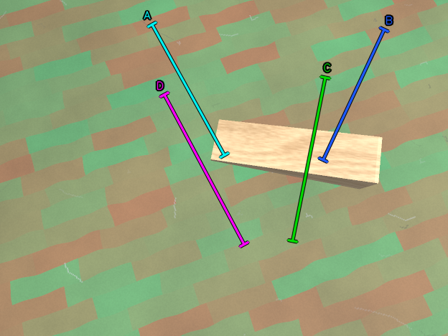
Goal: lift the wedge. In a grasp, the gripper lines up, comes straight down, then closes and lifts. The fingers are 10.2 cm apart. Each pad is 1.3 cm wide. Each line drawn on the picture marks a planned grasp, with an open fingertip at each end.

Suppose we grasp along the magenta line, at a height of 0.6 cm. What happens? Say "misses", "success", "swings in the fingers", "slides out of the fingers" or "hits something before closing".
misses
